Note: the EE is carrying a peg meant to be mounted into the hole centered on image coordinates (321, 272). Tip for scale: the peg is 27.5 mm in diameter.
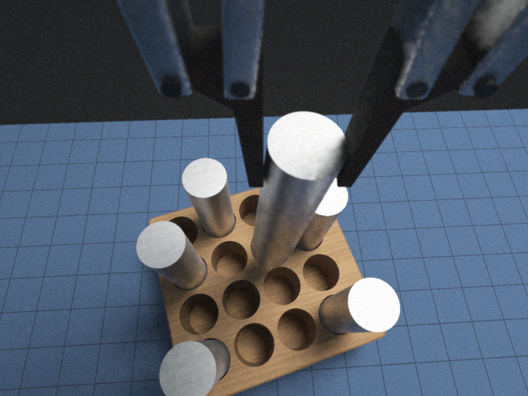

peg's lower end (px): (271, 248)
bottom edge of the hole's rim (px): (322, 291)
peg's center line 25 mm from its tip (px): (275, 236)
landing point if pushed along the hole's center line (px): (268, 261)
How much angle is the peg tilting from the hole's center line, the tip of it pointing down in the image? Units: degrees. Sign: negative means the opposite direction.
2
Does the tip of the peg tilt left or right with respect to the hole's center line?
left
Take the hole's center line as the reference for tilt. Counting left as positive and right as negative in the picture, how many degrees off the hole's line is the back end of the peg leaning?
-3°
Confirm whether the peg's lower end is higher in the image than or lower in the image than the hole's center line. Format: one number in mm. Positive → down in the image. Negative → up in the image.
-8.2
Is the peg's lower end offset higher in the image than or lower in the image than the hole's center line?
higher
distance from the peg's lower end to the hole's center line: 43.0 mm
